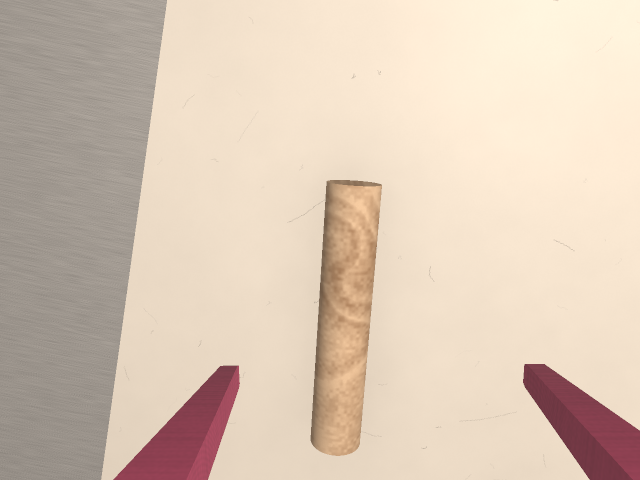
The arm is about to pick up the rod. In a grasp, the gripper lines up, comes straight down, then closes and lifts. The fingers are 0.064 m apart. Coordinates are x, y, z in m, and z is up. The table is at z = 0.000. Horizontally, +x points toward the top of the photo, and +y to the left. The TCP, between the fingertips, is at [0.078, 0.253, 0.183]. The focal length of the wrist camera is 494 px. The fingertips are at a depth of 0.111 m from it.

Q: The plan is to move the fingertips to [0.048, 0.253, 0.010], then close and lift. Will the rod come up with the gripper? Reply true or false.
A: true

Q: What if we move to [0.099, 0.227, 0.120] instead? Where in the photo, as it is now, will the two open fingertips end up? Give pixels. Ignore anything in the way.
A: [348, 232] and [537, 230]
